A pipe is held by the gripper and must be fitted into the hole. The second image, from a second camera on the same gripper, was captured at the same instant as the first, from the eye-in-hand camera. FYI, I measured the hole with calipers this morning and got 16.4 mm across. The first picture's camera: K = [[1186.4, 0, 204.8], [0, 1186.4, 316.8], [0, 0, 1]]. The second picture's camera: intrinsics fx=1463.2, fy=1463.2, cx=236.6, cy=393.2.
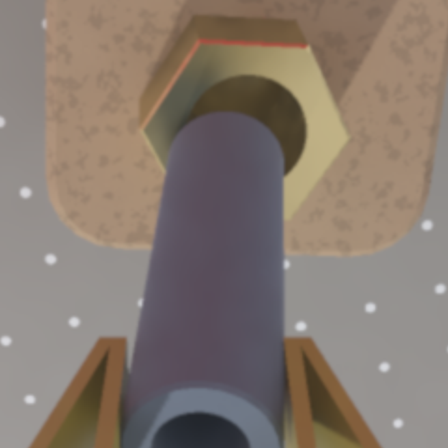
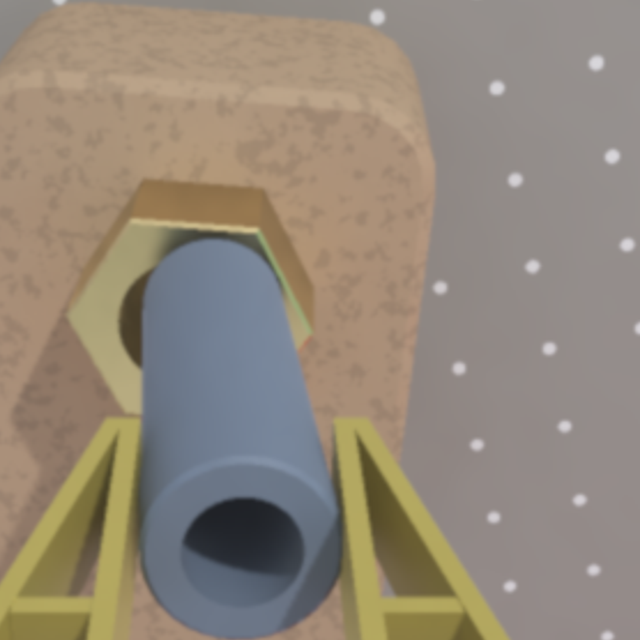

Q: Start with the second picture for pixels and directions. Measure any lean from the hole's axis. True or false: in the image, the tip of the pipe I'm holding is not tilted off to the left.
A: False
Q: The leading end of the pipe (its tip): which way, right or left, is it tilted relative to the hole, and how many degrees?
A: Left, 5°
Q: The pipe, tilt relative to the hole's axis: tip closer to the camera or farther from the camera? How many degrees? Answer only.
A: Farther, 7°
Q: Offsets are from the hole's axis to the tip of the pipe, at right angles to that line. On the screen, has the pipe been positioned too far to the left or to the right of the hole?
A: It has been positioned too far to the right.
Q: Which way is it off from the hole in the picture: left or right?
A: Right
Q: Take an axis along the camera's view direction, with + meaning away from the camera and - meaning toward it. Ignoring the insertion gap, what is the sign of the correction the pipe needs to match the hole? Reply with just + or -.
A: +
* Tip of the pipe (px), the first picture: (225, 165)
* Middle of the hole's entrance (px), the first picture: (246, 134)
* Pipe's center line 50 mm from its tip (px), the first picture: (205, 391)
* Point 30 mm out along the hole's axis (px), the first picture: (268, 222)
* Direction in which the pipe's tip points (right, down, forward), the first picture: [0.05, -0.55, 0.83]
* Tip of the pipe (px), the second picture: (212, 306)
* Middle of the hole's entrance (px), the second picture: (189, 326)
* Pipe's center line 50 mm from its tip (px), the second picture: (236, 500)
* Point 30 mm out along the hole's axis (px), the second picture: (163, 457)
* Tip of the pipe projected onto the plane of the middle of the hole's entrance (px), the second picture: (214, 298)
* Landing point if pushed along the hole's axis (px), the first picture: (224, 159)
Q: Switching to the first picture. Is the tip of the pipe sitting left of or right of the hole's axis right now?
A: Left
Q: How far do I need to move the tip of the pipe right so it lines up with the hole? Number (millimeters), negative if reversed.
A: 3.6
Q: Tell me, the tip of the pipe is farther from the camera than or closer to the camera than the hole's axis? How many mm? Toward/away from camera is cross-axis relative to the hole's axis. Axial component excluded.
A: Farther, 2.8 mm
